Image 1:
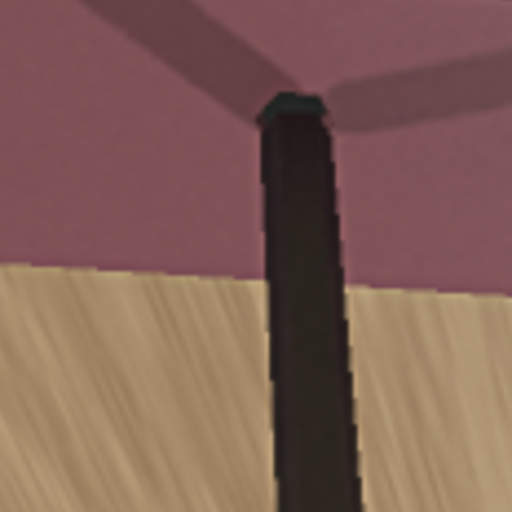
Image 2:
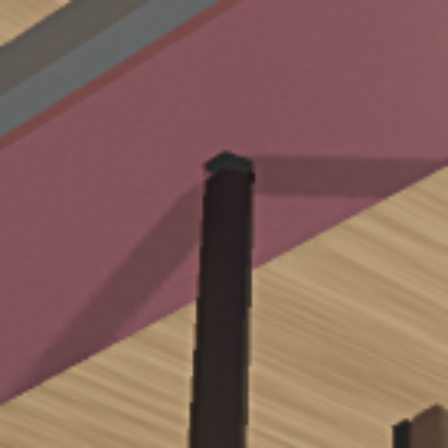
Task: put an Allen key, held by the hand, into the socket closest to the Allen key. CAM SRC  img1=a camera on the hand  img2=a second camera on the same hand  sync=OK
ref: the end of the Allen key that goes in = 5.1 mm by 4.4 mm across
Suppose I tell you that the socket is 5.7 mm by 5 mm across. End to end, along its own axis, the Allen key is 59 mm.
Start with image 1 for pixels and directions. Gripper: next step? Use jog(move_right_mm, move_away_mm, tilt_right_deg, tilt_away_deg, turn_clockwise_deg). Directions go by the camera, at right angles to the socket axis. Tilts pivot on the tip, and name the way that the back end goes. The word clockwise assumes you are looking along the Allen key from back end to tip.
jog(0.0, 0.2, 0, 0, 5)
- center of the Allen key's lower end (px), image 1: (295, 133)
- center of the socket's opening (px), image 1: (294, 121)
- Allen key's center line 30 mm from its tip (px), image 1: (315, 437)
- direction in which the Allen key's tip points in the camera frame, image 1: [0.00, -0.70, 0.72]
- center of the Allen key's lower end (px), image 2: (229, 185)
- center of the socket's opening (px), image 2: (228, 173)
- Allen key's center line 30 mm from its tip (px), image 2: (219, 413)
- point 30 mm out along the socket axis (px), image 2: (218, 397)
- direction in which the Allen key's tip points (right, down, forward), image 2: [0.00, -0.70, 0.72]
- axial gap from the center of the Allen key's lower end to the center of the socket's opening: 1.6 mm
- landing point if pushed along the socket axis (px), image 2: (229, 174)
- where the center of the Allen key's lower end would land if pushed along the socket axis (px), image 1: (294, 119)
